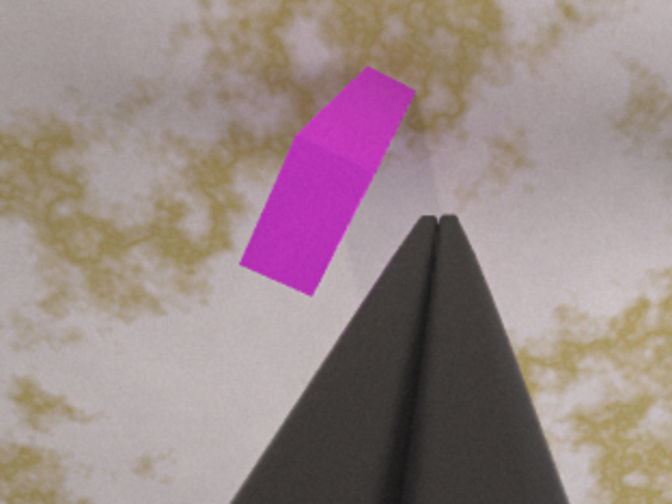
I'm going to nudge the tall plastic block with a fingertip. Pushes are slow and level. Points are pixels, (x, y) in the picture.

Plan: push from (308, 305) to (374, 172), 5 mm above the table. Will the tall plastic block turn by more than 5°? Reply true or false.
true
